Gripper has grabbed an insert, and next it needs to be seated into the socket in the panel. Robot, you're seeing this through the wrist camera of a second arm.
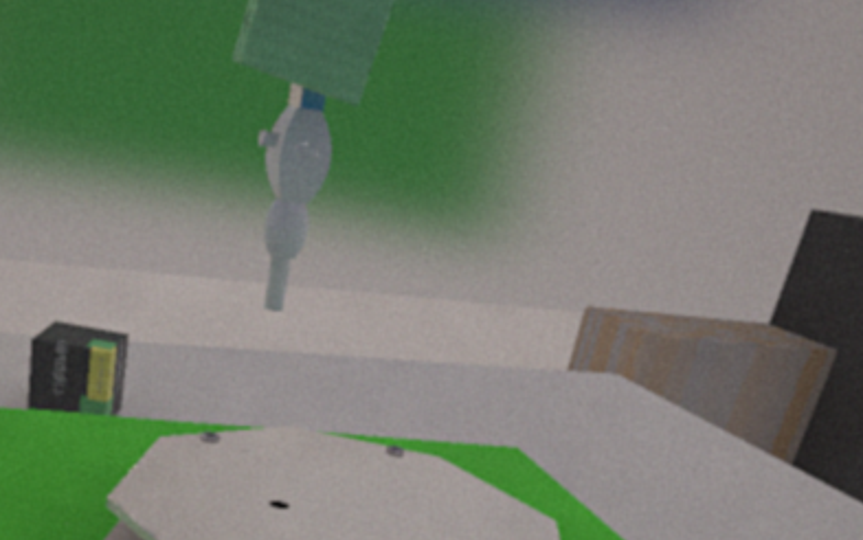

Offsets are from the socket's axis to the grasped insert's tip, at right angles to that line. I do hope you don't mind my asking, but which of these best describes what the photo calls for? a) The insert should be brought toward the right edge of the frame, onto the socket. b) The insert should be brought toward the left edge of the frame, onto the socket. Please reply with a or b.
a

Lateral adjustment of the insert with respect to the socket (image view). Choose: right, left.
Right

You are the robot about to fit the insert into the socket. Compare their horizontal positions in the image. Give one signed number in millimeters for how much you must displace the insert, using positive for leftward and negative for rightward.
-7.7 mm

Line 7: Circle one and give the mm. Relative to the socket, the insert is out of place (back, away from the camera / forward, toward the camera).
Back, away from the camera, 3.8 mm

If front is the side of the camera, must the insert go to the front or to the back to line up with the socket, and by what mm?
To the front, 3.8 mm.
